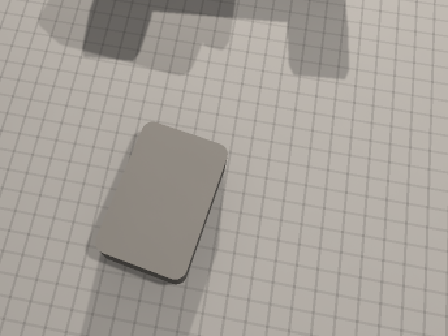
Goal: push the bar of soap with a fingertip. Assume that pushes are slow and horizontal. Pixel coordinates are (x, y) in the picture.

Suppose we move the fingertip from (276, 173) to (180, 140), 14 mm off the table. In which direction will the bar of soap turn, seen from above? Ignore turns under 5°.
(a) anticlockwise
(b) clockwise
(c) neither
a
